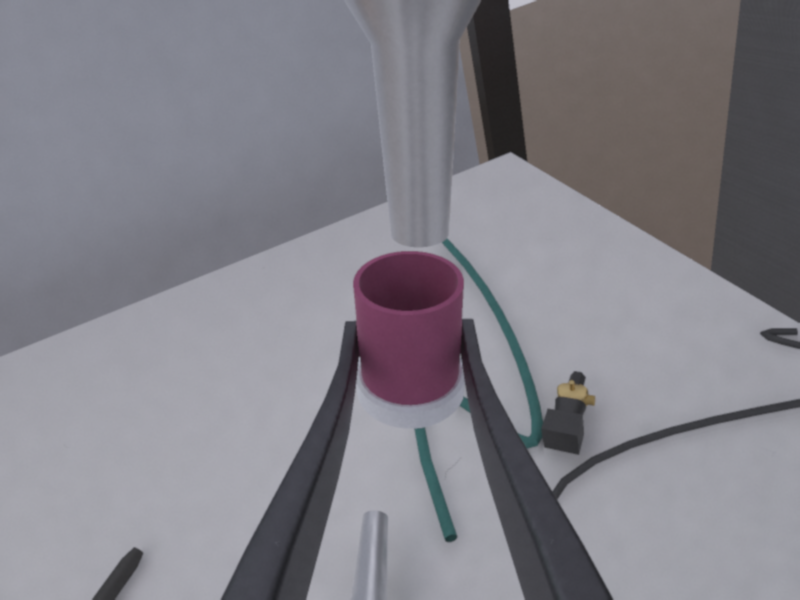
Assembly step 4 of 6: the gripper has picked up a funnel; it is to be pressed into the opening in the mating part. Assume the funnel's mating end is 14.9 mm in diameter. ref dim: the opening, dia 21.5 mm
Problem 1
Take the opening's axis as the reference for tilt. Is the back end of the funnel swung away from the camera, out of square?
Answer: Yes
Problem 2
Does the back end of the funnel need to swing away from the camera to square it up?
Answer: No
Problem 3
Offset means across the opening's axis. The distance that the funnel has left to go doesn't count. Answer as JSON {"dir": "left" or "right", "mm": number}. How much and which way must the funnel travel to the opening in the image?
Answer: {"dir": "left", "mm": 2.6}
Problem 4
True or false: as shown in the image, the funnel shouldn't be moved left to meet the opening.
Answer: False
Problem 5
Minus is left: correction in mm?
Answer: -2.6 mm
